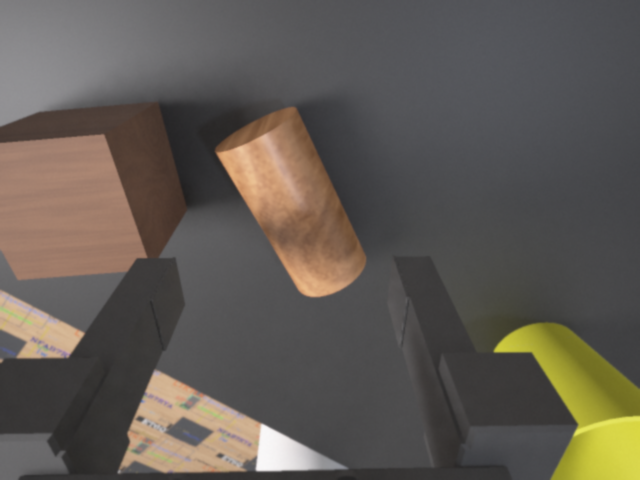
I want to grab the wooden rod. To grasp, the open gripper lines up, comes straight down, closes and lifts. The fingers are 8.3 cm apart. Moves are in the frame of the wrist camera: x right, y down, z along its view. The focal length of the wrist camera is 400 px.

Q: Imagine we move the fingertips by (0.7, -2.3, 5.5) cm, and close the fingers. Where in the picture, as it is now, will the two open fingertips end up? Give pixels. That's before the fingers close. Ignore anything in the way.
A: (230, 228) and (385, 227)

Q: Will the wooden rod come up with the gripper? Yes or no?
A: Yes

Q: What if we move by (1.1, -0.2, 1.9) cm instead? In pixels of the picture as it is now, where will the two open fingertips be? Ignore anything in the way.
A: (220, 273) and (407, 271)

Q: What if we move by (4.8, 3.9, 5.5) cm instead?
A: (306, 344) and (461, 342)

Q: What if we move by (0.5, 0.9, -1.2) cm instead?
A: (182, 310) and (408, 307)

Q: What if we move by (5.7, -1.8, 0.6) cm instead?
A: (324, 235) and (524, 234)

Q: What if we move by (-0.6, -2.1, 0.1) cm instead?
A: (166, 229) and (374, 228)

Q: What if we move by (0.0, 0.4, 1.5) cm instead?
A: (192, 286) and (383, 284)

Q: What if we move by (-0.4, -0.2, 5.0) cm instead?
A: (206, 267) and (365, 266)
